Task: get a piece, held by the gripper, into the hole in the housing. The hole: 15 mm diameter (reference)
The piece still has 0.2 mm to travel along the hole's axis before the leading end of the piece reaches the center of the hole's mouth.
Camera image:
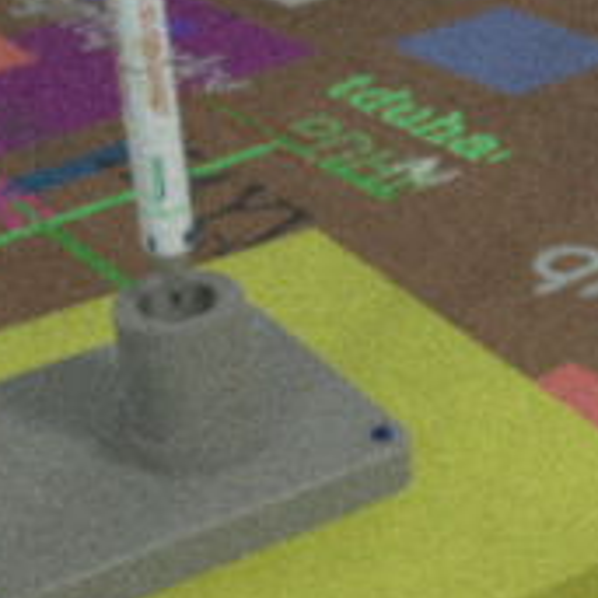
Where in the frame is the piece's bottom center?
[177, 305]
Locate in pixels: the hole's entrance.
[177, 300]
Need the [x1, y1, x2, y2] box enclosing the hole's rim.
[136, 281, 218, 321]
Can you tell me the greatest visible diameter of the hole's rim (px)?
83 px
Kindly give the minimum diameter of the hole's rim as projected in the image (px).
39 px
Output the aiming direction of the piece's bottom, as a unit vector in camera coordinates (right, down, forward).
[0.09, 0.89, 0.45]
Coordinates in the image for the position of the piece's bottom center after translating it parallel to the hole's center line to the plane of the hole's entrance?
[177, 306]
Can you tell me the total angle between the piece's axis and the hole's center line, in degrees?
0 degrees
